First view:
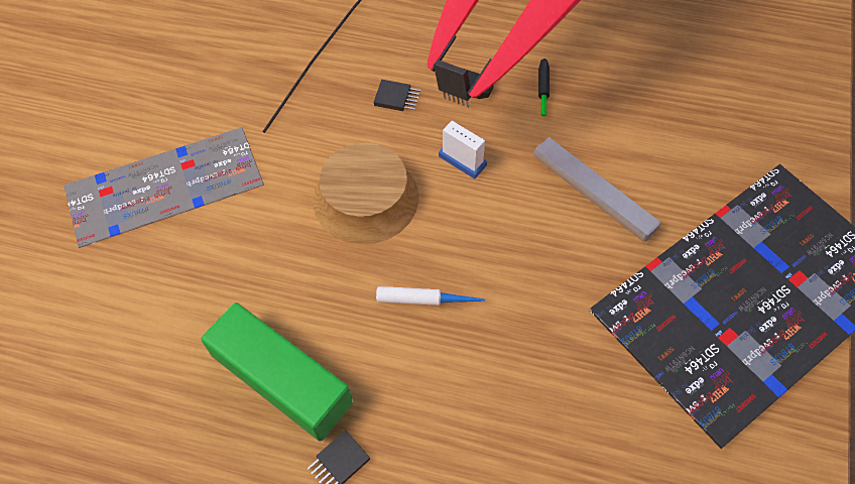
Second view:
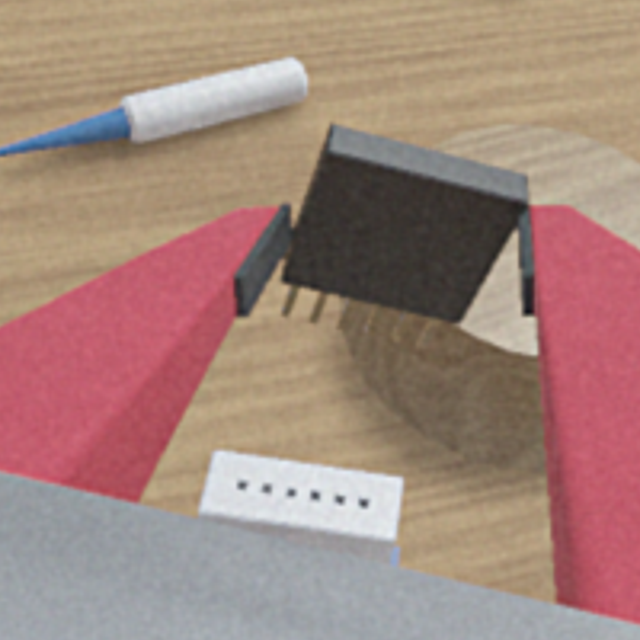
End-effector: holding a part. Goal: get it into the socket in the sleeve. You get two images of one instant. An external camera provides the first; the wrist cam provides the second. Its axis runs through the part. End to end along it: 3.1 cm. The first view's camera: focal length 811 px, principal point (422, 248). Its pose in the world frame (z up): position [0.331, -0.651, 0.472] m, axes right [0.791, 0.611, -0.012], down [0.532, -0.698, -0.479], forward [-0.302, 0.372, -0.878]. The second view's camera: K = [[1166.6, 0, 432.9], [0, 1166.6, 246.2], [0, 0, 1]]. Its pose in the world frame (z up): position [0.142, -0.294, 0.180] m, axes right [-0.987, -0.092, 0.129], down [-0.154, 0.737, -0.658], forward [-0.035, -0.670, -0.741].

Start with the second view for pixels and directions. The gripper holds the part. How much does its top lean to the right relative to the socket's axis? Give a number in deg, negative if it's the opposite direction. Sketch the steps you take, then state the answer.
Leading end at (354, 329)
30 mm back along its center line: (429, 165)
If it were straight, that would be at (377, 154)
The difference has a component of 53.6 px to the right
At about 9.59 px/mm, that's 53.6 / 9.59 = 5.6 mm
Its top leans asin(5.6 / 30) = 11° that way, so its leading end points to the left
=> 11

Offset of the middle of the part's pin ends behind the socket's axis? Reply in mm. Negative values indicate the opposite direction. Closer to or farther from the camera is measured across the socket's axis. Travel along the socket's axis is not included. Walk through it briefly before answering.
The second view: leading end at (354, 329), socket at (303, 494)
The first view: leading end at (456, 102), socket at (463, 135)
Let g be the gap along the axis, d the offset away from the second view's camera, and s the offset to the right in the second view
s ≈ 4.3 mm
In the second view it looks 20.2 mm out along the axis: 0.49 g + 0.87 d - 0.02 s = 20.2
In the first view it looks 20.0 mm out along the axis: 0.6 g - 0.69 d + 0.41 s = 20.0
Solving: g = 34.7 mm, d = 3.8 mm
=> 3.8

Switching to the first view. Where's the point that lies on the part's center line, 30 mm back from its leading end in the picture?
(450, 67)

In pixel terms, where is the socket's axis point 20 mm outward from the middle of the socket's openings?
(464, 116)

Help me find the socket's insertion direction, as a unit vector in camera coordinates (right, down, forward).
[0.01, 0.48, 0.88]

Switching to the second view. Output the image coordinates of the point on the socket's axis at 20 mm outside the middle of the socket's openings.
(310, 417)

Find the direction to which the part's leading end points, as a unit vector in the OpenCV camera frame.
[-0.31, 0.62, 0.72]

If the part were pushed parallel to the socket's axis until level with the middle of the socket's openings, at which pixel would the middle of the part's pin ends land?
(335, 474)

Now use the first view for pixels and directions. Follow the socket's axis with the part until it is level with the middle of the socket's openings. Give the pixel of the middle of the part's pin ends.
(455, 135)
